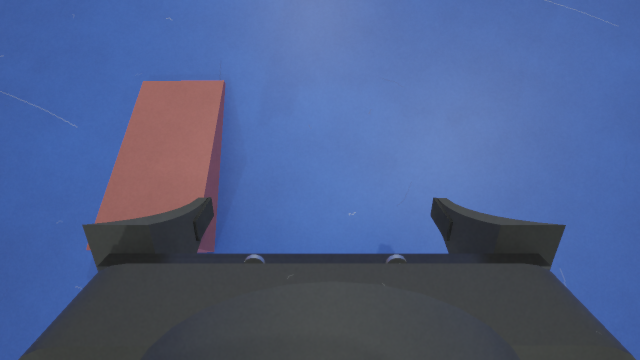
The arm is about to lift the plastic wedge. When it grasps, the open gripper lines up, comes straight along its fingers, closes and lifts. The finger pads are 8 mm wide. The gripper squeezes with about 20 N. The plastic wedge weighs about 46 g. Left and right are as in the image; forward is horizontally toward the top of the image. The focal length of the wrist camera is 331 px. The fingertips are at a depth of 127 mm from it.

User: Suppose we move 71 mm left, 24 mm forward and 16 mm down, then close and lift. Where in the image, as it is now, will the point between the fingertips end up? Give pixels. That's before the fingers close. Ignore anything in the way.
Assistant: [164, 159]

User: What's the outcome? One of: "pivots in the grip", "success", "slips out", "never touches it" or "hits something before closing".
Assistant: success
